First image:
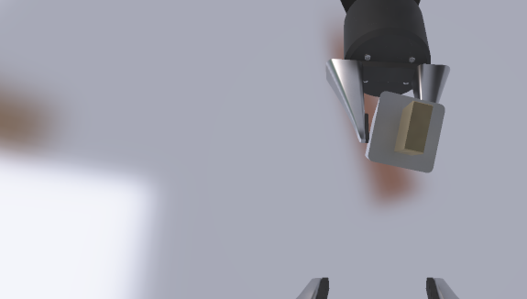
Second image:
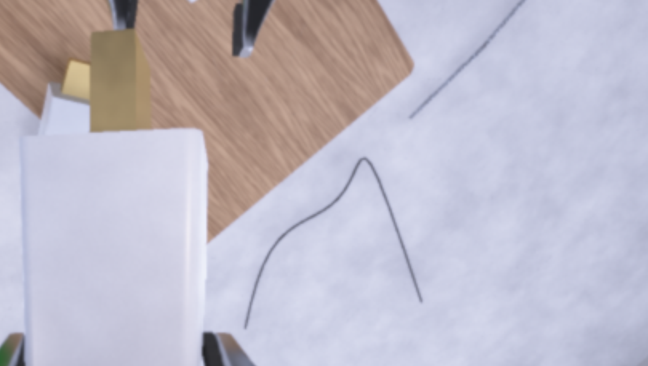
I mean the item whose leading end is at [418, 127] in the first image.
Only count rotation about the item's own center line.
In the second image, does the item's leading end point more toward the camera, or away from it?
Away
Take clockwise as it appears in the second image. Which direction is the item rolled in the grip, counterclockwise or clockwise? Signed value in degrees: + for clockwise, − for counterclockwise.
-11
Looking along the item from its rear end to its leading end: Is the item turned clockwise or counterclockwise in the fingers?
Counterclockwise
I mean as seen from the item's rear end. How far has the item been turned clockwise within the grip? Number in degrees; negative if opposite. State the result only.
-11
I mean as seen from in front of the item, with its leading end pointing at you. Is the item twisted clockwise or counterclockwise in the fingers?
Clockwise
